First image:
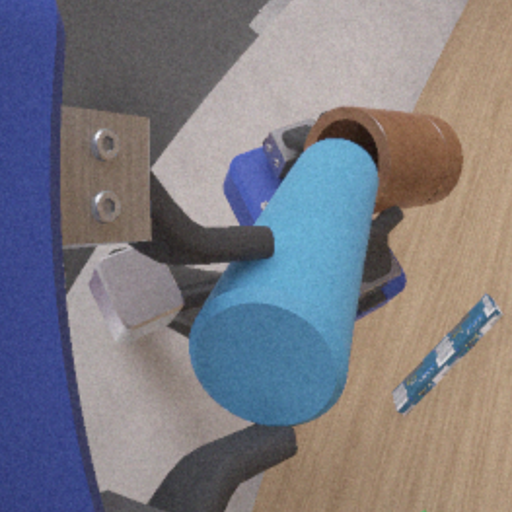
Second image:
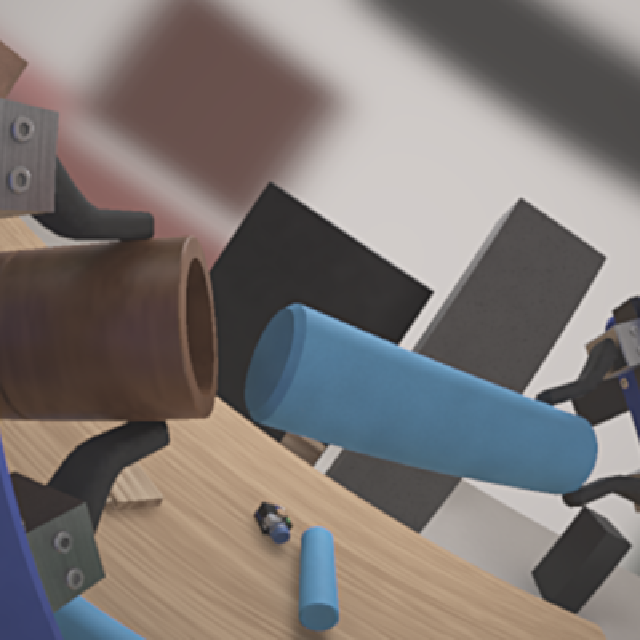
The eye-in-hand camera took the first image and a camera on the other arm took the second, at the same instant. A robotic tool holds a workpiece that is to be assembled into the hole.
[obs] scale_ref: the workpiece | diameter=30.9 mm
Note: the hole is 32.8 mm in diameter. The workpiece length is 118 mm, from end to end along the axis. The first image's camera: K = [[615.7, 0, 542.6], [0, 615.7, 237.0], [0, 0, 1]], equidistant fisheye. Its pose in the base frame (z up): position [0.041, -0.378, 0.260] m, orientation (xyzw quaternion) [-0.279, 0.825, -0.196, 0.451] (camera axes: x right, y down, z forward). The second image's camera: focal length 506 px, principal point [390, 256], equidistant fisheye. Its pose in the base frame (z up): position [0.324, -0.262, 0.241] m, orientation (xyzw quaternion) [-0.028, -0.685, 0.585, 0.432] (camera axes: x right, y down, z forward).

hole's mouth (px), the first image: [343, 161]
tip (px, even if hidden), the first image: [336, 179]
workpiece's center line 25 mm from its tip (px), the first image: [326, 202]
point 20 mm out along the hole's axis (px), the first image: [310, 163]
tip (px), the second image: [268, 359]
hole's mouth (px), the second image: [201, 327]
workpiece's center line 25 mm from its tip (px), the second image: [353, 390]
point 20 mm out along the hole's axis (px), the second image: [284, 321]
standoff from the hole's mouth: 1.5 cm
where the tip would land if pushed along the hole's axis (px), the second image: [207, 363]
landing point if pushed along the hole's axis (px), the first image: [360, 178]

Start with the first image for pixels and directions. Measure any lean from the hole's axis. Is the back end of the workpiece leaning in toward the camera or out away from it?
toward

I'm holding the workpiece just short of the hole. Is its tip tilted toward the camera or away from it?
Away from the camera.

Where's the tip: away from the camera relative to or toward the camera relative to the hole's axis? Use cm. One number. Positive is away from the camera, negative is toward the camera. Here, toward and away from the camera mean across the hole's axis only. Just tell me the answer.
-0.7

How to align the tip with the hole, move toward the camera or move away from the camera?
away

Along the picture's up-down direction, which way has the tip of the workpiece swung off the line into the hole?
Upward
